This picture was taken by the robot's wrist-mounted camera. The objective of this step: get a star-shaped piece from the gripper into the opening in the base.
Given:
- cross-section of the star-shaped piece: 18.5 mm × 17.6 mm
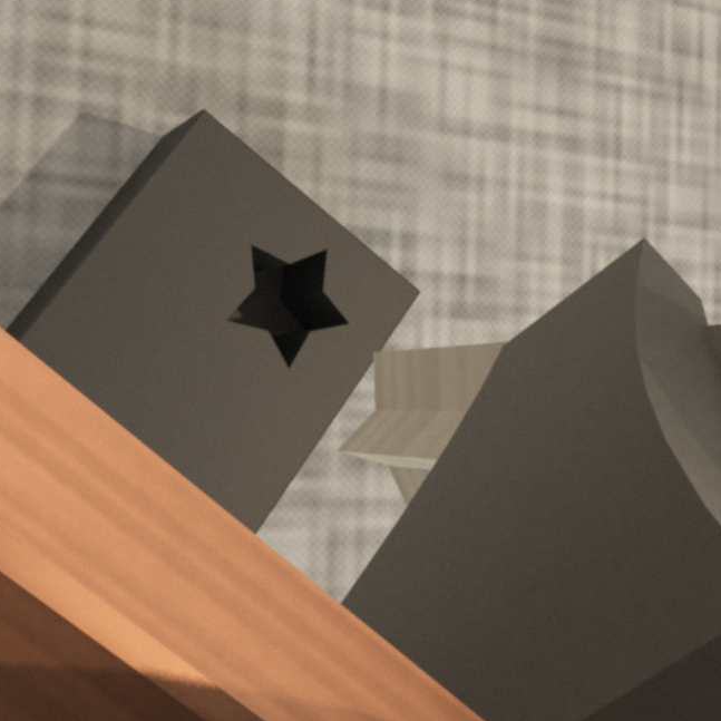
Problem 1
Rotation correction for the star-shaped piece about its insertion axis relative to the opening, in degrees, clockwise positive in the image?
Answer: -4

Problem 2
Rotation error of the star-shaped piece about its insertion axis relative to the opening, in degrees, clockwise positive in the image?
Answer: +4

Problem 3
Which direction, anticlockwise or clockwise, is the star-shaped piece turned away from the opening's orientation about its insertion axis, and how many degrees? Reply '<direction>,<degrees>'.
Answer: clockwise,4

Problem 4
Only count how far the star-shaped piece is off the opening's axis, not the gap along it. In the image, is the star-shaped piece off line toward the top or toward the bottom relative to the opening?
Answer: Toward the bottom

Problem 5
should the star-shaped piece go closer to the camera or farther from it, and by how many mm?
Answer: farther from the camera, 17.3 mm
